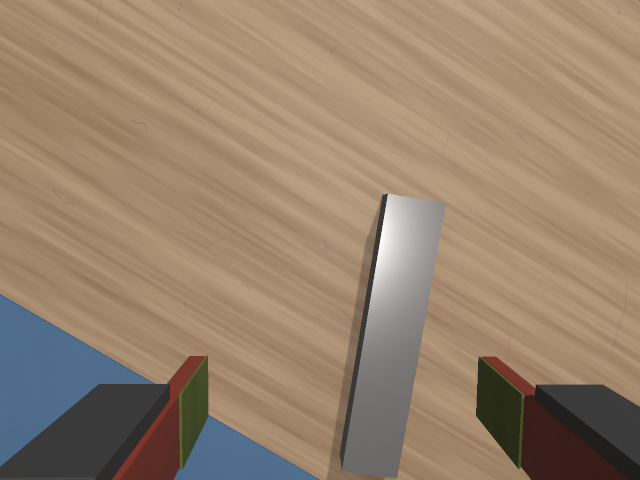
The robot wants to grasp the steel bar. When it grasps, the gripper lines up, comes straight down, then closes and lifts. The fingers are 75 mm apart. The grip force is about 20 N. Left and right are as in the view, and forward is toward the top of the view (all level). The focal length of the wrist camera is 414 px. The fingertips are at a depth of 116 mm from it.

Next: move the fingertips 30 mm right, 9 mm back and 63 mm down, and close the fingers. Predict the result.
The fingers miss it, and close on air.
